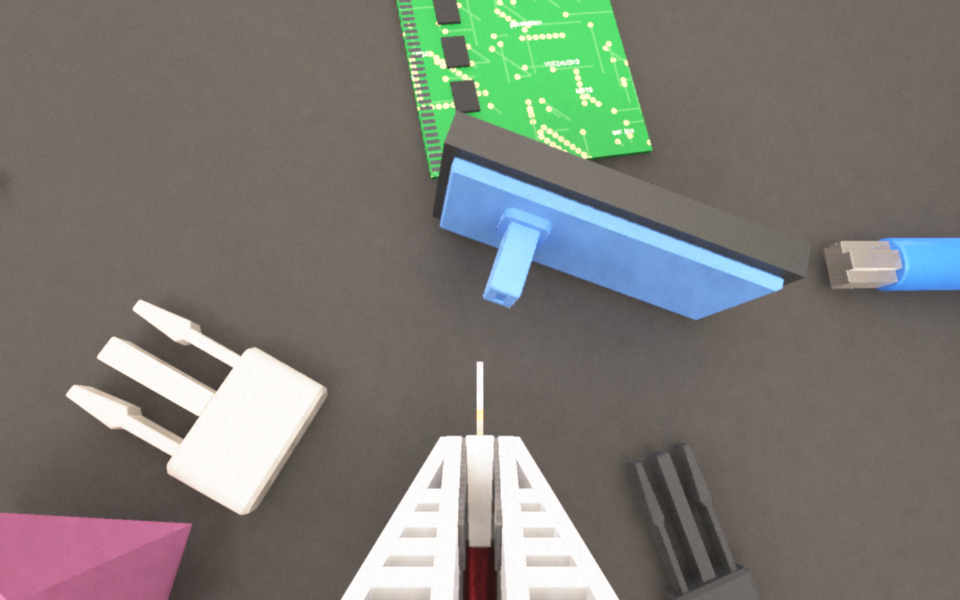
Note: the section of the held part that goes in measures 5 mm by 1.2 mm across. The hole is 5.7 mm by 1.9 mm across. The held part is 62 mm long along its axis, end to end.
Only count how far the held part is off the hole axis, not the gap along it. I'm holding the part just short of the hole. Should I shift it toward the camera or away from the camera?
I should shift it away from the camera.
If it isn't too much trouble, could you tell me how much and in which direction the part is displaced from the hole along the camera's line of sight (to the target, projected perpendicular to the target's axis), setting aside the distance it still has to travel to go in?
2.0 mm toward the camera
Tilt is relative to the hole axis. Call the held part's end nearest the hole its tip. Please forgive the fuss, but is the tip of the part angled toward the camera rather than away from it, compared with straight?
Yes
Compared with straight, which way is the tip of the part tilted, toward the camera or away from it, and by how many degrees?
Toward the camera, 2°
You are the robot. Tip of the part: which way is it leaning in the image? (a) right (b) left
b
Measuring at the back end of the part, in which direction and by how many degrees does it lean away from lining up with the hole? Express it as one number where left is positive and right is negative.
-18°
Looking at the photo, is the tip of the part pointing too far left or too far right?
It's pointing too far left.
